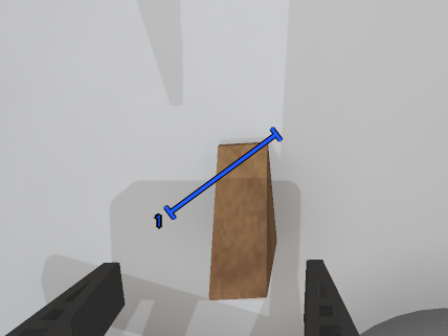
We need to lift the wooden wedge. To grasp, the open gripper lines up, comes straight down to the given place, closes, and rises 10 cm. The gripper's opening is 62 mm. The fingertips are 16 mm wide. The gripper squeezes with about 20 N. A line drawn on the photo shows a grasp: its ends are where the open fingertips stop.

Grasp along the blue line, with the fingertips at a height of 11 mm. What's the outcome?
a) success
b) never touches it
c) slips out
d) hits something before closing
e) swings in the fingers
c
